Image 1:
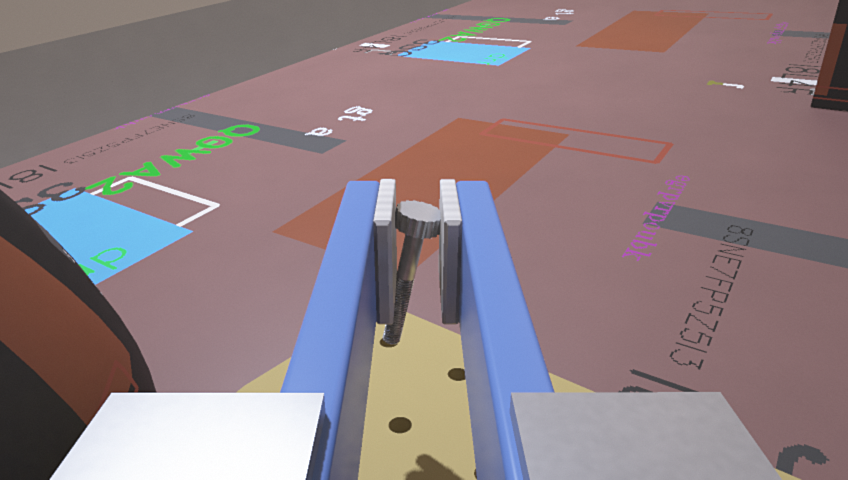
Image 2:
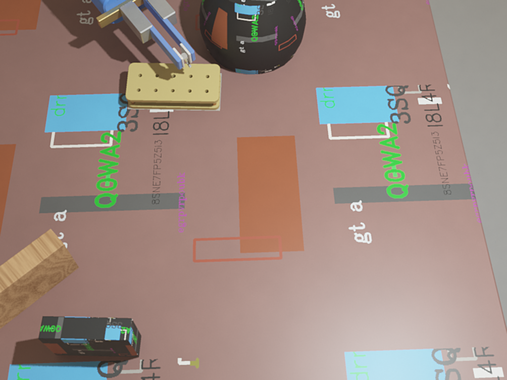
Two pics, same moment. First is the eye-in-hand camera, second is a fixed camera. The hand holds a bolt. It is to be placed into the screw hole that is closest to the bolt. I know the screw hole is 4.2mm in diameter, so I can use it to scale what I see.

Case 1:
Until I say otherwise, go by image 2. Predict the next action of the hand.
Tilt the bolt's back end 11° right and 4° away from the camera, pivoting on its leading end. Shift the bolt 1.2 mm left. Then guide it straight in.
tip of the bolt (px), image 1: (391, 339)
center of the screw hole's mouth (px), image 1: (400, 424)
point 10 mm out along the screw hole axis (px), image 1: (399, 379)
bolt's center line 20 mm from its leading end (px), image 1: (415, 231)
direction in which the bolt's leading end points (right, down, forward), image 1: [-0.21, 0.88, 0.43]
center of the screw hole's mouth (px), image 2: (190, 76)
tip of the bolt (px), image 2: (190, 66)
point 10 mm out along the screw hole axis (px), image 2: (189, 71)
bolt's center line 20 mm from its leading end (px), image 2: (184, 57)
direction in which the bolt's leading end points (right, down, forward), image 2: [0.17, 0.26, 0.95]
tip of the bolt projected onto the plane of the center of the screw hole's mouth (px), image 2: (191, 75)
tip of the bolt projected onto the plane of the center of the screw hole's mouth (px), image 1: (393, 424)
